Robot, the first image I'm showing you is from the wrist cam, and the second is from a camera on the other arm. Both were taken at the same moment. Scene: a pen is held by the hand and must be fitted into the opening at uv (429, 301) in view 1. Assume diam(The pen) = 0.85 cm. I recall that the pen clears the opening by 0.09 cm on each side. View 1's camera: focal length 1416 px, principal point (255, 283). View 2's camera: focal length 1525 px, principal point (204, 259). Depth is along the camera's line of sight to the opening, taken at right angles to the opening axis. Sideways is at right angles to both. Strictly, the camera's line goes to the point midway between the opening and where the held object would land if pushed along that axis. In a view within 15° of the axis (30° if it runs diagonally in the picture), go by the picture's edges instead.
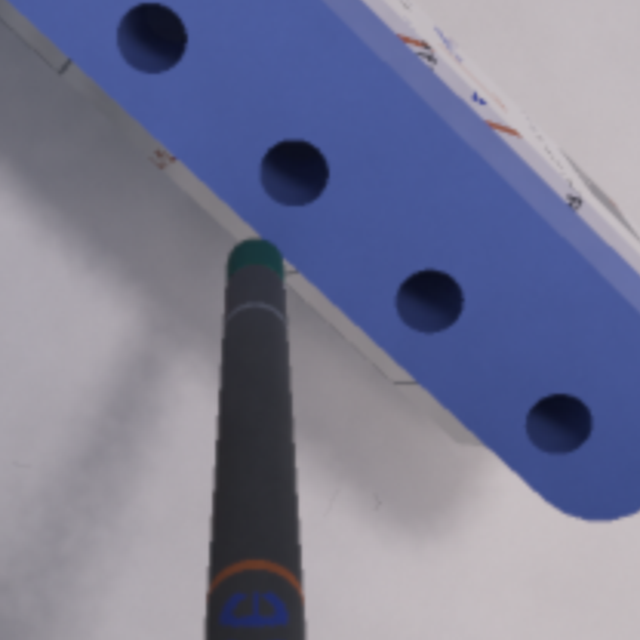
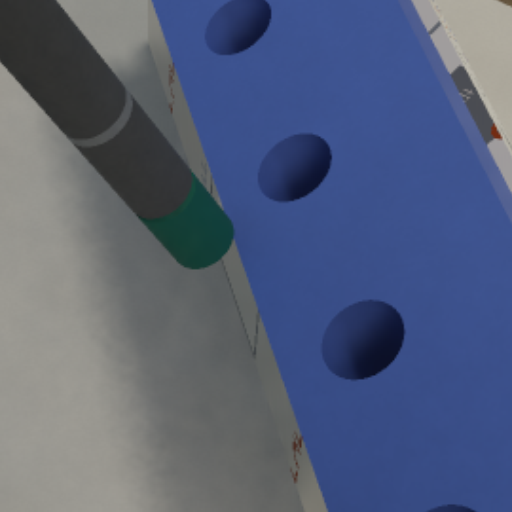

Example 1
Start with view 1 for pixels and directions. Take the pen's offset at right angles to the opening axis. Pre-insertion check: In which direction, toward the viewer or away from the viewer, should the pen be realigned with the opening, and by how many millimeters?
Away from the viewer, 6 mm
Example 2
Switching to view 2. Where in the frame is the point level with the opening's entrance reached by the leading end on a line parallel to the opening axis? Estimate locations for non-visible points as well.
(211, 249)
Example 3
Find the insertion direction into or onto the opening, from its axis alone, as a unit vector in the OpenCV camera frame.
[0.46, 0.49, 0.74]
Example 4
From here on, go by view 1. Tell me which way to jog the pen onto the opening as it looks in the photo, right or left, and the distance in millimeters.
Right, 26 millimeters
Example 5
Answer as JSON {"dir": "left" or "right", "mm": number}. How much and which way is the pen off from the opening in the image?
{"dir": "left", "mm": 26}
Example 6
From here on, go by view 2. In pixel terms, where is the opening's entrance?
(362, 339)
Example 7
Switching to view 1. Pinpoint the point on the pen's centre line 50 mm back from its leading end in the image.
(255, 398)
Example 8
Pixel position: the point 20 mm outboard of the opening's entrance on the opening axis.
(436, 351)
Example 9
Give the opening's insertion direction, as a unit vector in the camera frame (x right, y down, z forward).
[0.07, -0.33, 0.94]
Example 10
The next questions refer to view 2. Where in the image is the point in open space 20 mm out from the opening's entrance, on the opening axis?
(288, 252)
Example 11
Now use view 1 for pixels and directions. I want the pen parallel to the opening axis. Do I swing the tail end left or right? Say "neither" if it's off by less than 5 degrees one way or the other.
neither
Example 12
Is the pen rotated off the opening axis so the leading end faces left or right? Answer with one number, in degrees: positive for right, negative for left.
-4
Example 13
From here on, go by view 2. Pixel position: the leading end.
(206, 243)
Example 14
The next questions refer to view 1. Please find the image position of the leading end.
(255, 263)
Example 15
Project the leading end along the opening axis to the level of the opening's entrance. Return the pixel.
(256, 260)
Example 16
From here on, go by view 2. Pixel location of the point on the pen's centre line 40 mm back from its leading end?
(49, 56)
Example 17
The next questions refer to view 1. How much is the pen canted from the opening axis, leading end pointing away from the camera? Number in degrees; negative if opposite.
0
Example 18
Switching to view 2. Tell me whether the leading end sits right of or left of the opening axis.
left
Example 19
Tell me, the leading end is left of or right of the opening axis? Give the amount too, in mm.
left, 6 mm
